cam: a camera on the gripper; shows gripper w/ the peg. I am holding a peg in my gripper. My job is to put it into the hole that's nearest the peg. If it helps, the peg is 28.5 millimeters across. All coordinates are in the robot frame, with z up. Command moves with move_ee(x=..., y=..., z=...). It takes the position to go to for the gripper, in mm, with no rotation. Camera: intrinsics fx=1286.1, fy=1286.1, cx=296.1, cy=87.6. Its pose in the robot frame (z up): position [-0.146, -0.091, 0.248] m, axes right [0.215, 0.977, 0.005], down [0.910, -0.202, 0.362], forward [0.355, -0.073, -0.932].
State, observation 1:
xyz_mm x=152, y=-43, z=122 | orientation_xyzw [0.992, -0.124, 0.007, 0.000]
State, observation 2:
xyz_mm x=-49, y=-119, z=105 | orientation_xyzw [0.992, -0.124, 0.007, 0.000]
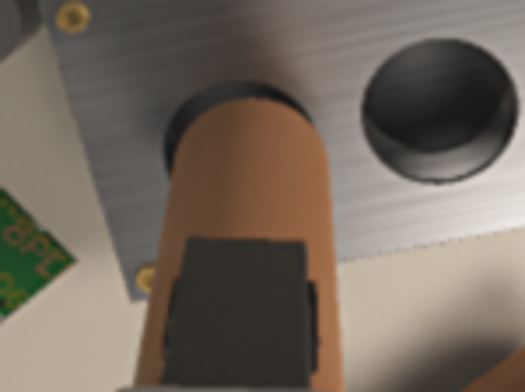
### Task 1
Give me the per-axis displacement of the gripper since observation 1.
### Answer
x=-201, y=-76, z=-17
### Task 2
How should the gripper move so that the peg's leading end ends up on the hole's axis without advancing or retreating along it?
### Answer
move_ee(x=-50, y=-121, z=105)
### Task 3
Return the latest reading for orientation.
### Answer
[0.992, -0.124, 0.007, 0.000]
